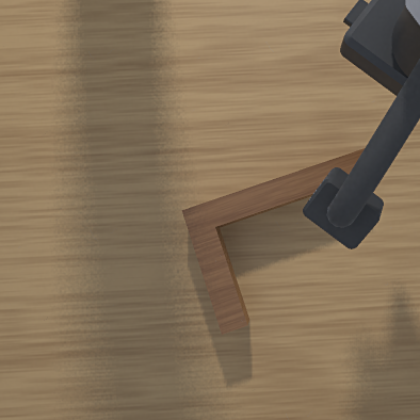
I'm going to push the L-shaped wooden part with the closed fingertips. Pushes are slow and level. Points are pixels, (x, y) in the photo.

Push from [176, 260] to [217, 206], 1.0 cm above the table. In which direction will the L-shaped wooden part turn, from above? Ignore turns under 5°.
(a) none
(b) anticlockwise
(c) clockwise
c
